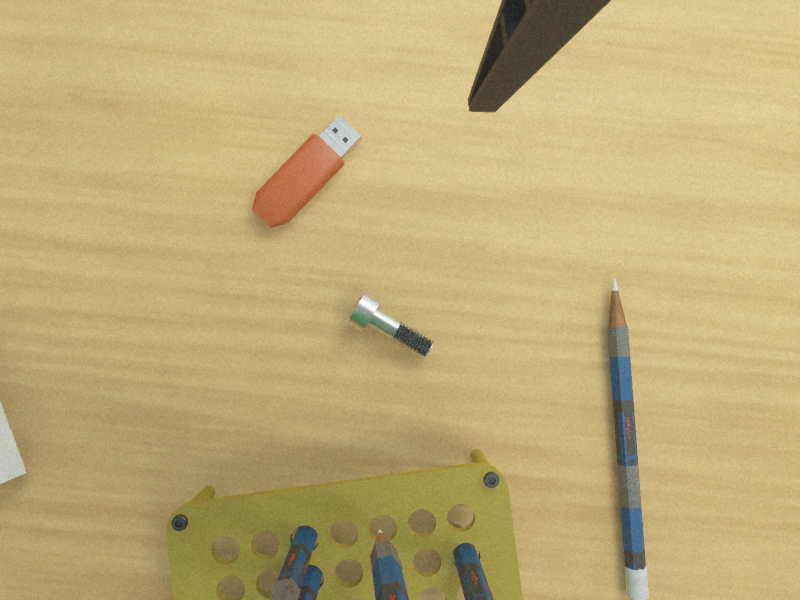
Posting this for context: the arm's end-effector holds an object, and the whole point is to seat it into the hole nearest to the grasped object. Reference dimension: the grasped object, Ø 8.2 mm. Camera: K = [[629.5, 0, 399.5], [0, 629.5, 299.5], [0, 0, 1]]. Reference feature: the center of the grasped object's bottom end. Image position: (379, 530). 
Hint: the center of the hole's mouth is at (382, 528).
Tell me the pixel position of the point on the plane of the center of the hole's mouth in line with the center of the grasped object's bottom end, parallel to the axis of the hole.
(379, 521)
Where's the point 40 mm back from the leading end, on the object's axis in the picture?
(389, 584)
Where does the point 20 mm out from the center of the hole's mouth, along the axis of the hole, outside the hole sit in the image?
(382, 552)
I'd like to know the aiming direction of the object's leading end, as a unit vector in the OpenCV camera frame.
[-0.10, 0.01, 1.00]
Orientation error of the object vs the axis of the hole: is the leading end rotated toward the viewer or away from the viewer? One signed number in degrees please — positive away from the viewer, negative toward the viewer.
+1
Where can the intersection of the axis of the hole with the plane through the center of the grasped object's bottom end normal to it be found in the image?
(382, 538)
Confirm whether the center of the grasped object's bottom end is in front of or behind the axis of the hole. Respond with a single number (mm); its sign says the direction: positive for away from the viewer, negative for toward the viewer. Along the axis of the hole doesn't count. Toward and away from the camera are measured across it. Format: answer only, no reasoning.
-2
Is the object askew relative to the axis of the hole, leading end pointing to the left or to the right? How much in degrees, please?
Left, 4°
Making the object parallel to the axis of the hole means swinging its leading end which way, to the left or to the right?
Right
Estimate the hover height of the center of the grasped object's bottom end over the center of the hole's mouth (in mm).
9 mm
